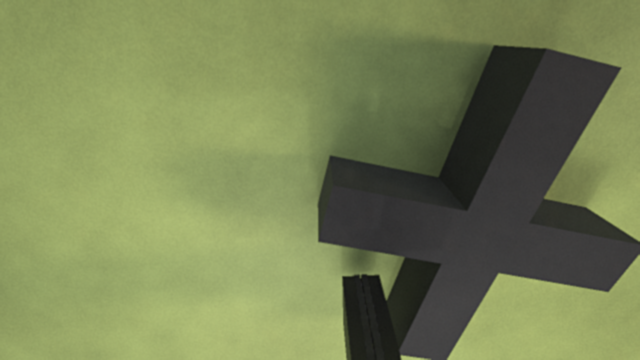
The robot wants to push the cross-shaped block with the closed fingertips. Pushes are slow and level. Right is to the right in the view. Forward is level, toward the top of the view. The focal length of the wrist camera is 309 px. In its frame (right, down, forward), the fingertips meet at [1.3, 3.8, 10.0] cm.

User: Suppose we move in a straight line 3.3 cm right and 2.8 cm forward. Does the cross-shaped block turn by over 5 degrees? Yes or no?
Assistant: No
